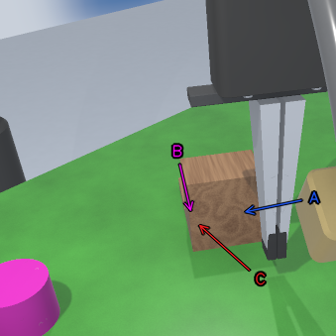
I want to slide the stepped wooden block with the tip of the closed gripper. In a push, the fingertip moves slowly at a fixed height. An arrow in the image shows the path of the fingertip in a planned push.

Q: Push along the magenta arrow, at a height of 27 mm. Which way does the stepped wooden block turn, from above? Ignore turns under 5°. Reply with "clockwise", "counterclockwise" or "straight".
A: counterclockwise
